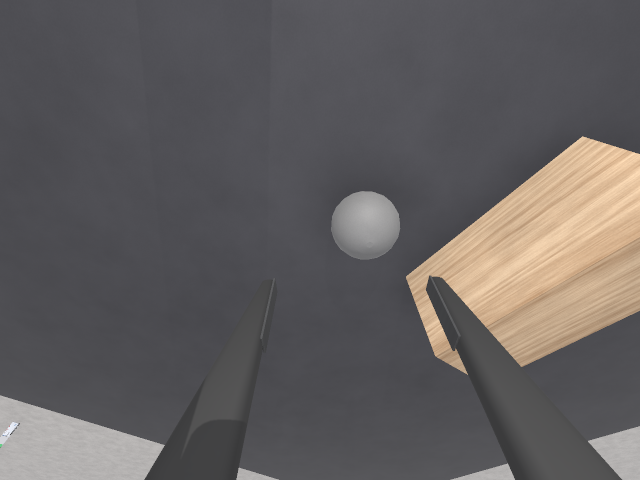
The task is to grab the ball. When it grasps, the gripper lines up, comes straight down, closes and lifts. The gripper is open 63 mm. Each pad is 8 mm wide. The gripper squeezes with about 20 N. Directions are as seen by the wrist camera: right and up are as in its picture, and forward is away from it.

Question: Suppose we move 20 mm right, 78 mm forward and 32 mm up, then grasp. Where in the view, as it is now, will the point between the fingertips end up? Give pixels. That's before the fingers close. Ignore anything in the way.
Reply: [367, 219]

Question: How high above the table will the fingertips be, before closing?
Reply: 29 mm

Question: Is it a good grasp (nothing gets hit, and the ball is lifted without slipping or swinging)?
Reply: Yes

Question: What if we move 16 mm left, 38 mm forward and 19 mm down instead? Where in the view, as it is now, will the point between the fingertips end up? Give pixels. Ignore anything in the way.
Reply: [314, 307]

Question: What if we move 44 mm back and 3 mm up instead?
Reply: [371, 299]

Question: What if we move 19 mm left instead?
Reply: [304, 283]

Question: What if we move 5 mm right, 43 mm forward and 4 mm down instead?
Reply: [351, 279]
